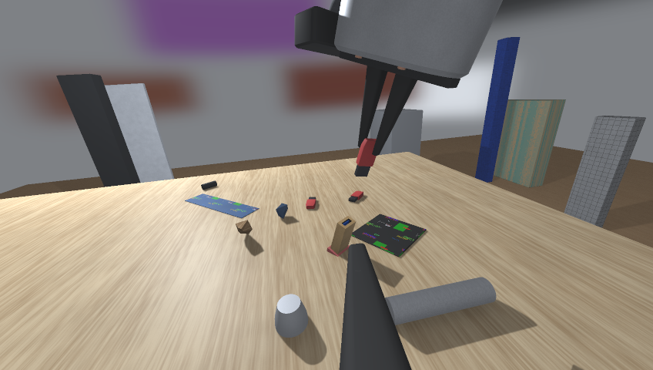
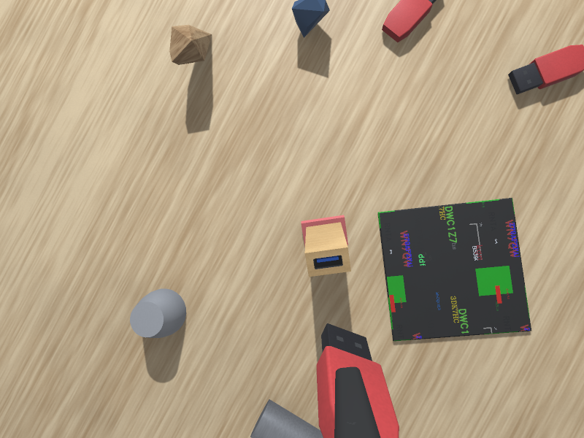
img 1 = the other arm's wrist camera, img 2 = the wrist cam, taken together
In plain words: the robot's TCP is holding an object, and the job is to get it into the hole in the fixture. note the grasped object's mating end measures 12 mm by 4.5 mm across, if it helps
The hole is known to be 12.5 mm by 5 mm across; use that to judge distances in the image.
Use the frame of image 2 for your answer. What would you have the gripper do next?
Turn the object 31 deg anticlockwise, as seen from its back end. Move the object 1.9 mm to the left and 1.2 mm away from the viewer. Then guide it straight in.
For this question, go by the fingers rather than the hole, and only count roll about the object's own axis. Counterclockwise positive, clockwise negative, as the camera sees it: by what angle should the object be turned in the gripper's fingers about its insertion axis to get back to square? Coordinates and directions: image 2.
31°
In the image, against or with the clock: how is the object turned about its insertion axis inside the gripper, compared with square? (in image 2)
with the clock
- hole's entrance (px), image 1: [346, 222]
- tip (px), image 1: [360, 175]
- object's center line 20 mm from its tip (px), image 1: [366, 156]
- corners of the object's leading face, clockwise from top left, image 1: [354, 174], [365, 174], [367, 176], [355, 176]
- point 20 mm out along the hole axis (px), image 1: [351, 207]
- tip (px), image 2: [343, 336]
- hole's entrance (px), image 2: [328, 262]
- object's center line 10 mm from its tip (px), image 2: [347, 359]
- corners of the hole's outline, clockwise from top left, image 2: [313, 258], [341, 255], [343, 265], [314, 269]
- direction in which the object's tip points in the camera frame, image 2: [0.04, -0.28, 0.96]
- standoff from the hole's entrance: 58.0 mm
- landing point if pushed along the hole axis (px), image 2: [332, 259]
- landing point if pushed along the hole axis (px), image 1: [347, 220]
